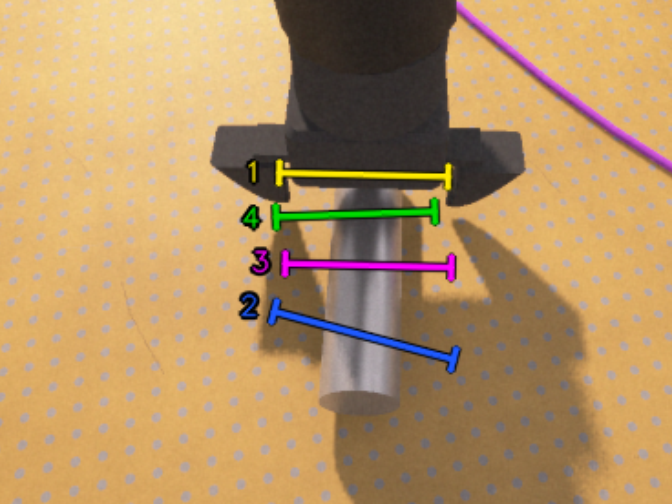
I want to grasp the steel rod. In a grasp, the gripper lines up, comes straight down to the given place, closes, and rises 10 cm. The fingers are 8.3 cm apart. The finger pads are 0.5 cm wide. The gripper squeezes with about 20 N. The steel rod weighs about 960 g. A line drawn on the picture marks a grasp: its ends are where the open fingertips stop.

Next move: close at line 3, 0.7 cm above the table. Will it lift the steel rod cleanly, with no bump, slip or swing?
Yes
